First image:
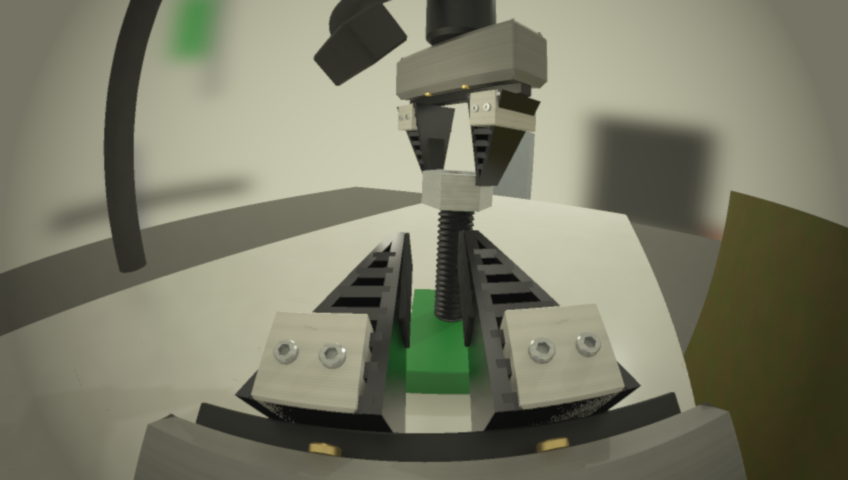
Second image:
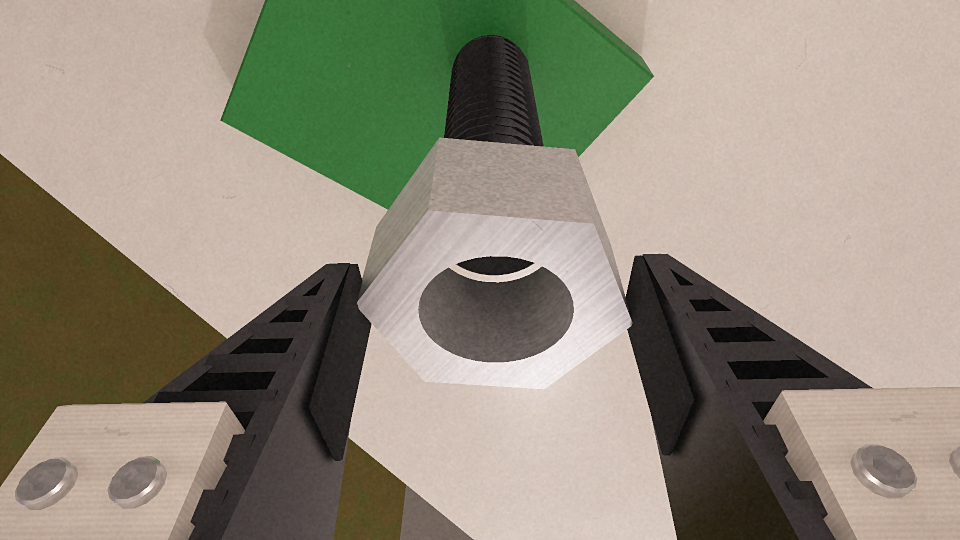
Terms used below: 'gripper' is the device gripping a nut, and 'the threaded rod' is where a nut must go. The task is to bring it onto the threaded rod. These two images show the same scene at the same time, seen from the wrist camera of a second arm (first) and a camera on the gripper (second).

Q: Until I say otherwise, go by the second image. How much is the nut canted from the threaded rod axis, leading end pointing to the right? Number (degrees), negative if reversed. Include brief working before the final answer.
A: Leading end at (494, 235)
20 mm back along its center line: (495, 313)
If it were straight, that would be at (497, 312)
The difference has a component of 1.4 px to the left
At about 6.28 px/mm, that's 1.4 / 6.28 = 0.2 mm
Its back end leans asin(0.2 / 20) = 1° that way, so its leading end points to the right
Final answer: 1

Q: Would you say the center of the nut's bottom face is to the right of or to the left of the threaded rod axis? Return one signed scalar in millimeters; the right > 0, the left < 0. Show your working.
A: Leading end at (494, 235), threaded rod at (495, 233)
Gap along the axis ≈ 0.4 mm
Pushed straight on, it lands at (494, 233)
Its miss has a component of 0.4 px to the left
Scale that way ≈ 5.3 px/mm
Offset = 0.4 / 5.3 = 0.1 mm
Final answer: -0.1

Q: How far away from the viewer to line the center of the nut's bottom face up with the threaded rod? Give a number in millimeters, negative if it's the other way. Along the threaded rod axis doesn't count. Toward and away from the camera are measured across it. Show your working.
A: The second image: leading end at (494, 235), threaded rod at (495, 233)
The first image: leading end at (457, 204), threaded rod at (456, 205)
Let g be the gap along the axis, d the offset away from the second image's camera, and s the offset to the right in the second image
s ≈ -0.1 mm
In the second image it looks 0.4 mm out along the axis: 0.62 g + 0.79 d = 0.4
In the first image it looks 0.4 mm out along the axis: 0.99 g + 0.12 d + 0.13 s = 0.4
Solving: g = 0.4 mm, d = 0.2 mm
Final answer: -0.2
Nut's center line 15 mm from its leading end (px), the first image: (458, 181)
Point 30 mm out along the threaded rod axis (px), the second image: (499, 360)
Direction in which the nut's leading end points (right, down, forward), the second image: [0.02, -0.68, 0.74]
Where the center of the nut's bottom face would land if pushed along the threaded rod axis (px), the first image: (457, 205)

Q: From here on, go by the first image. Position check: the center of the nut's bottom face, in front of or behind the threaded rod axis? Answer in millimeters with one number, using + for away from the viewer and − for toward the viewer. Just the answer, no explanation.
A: 0.1
